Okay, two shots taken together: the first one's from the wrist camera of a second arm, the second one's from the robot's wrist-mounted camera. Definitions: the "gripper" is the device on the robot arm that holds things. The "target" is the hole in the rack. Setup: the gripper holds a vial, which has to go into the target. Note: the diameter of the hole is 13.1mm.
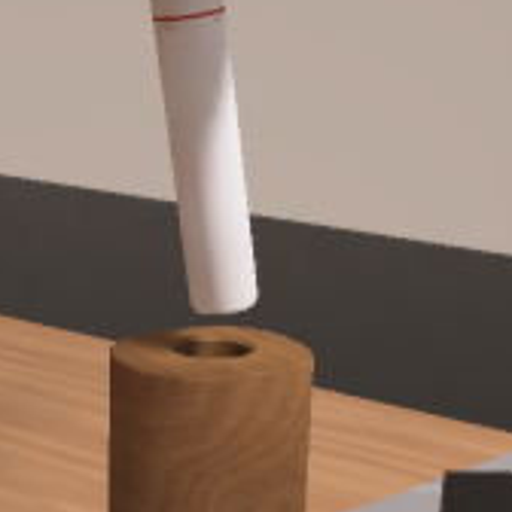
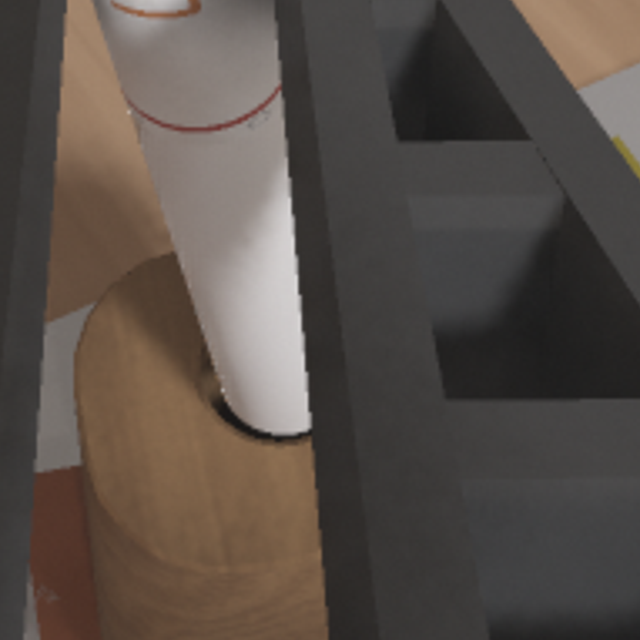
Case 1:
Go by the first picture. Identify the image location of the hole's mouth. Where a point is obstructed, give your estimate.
(212,346)

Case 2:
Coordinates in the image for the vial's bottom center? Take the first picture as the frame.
(224,305)

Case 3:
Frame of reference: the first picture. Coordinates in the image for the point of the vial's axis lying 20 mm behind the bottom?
(209,181)

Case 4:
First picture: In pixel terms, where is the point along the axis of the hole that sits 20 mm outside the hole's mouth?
(215,225)

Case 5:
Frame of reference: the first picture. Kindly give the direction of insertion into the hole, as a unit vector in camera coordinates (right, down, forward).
[-0.01, 0.92, 0.39]

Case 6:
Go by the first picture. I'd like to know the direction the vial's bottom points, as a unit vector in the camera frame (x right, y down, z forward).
[0.14, 0.90, 0.42]

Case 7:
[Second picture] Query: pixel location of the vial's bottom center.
(287,373)

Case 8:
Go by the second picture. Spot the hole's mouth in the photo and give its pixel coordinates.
(276,363)

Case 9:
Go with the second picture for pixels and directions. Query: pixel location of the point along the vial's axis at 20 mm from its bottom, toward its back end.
(255,253)

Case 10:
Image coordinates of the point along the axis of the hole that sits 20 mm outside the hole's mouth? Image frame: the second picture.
(286,249)

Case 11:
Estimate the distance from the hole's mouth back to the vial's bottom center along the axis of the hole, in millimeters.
8

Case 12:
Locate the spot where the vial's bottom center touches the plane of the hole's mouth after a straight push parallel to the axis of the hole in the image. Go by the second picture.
(282,415)

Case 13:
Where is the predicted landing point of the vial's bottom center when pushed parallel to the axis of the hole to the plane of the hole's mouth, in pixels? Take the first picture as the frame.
(223,353)

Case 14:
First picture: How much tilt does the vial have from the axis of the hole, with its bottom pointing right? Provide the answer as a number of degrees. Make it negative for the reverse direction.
9

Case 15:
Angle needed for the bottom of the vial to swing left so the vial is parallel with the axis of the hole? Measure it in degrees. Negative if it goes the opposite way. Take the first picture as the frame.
9

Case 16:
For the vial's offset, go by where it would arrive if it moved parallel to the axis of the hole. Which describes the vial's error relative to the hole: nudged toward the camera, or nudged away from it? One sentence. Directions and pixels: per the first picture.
It's nudged toward the camera.

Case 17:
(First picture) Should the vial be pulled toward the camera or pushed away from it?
pushed

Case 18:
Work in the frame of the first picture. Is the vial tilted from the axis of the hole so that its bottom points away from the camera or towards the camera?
Away
